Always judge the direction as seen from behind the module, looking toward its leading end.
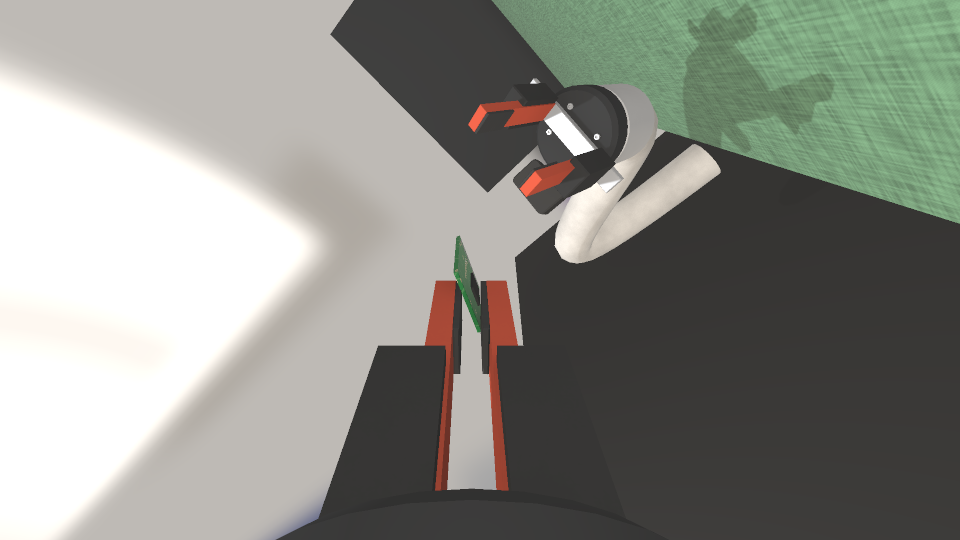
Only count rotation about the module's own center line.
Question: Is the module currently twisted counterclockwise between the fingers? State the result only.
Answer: Yes
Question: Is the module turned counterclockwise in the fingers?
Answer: Yes
